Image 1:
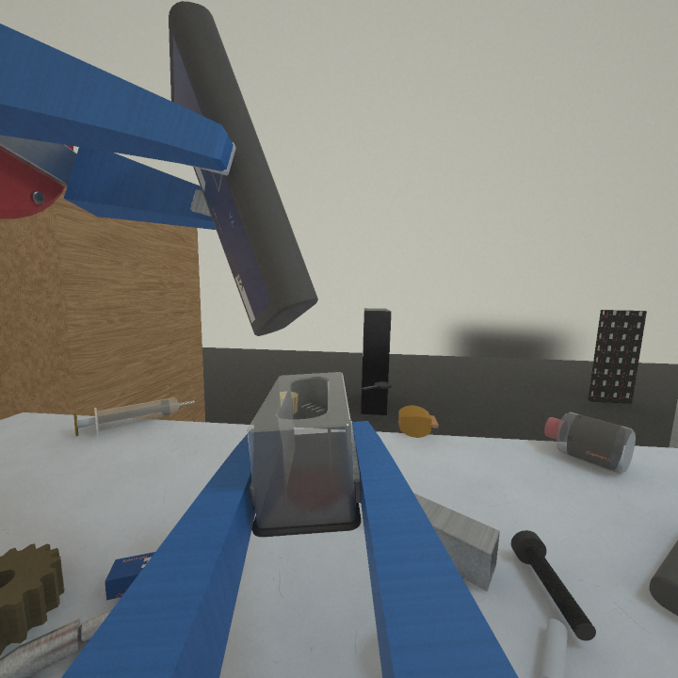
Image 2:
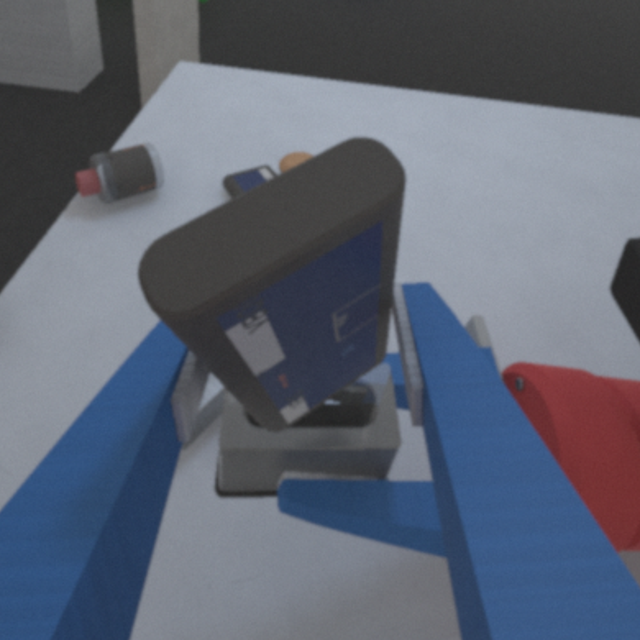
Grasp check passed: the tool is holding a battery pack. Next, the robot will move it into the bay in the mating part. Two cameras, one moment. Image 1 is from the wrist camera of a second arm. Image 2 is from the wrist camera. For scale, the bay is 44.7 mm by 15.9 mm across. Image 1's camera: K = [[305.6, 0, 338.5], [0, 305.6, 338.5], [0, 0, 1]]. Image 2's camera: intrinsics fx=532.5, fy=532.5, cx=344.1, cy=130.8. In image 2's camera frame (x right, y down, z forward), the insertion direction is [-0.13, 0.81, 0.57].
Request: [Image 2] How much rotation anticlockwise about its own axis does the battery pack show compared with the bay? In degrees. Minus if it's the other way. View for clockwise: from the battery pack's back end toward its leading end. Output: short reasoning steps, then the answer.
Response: Across its leading end, its midline runs from (260, 415) to (378, 336)
Matched to the bay, that would run from (252, 379) to (390, 370)
So it's rolled about 29° anticlockwise
Answer: 29
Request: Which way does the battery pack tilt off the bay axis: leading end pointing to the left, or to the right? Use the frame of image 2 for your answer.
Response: right
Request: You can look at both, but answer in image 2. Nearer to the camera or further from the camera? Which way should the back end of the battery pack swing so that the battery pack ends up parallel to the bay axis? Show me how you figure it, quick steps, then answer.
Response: Leading end at (321, 374)
50 mm back along its center line: (307, 321)
If it were straight, that would be at (343, 262)
The difference has a component of 56.3 px nearer to the camera
At about 3.46 px/mm, that's 56.3 / 3.46 = 16.3 mm
Its back end leans asin(16.3 / 50) = 19° that way, so its leading end points further from the camera
Answer: further
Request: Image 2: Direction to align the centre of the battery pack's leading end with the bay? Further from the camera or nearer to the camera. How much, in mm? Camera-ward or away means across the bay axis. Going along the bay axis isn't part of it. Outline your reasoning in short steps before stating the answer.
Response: Image 2: leading end at (321, 374), bay at (311, 402)
Image 1: leading end at (283, 321), bay at (306, 393)
Let g be the gap along the axis, d the offset away from image 2's camera, and s the offset to the right in image 2
s ≈ 1.5 mm
In image 2 it looks 7.8 mm out along the axis: 0.47 g + 0.88 d - 0.01 s = 7.8
In image 1 it looks 26.2 mm out along the axis: 0.95 g - 0.09 d - 0.3 s = 26.2
Solving: g = 27.5 mm, d = -5.8 mm
Answer: further, 5.8 mm
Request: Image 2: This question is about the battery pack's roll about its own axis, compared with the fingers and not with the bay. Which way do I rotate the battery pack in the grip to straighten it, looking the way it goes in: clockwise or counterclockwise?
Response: clockwise
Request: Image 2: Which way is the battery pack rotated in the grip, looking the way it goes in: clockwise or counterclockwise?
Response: counterclockwise
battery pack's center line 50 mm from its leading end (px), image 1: (236, 192)
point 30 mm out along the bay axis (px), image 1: (300, 313)
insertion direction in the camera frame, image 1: [0.05, 0.99, 0.15]
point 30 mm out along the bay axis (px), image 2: (321, 351)
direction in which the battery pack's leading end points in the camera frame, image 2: [0.03, 0.60, 0.80]
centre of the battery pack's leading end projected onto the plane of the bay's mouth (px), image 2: (312, 421)
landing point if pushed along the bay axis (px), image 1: (289, 395)
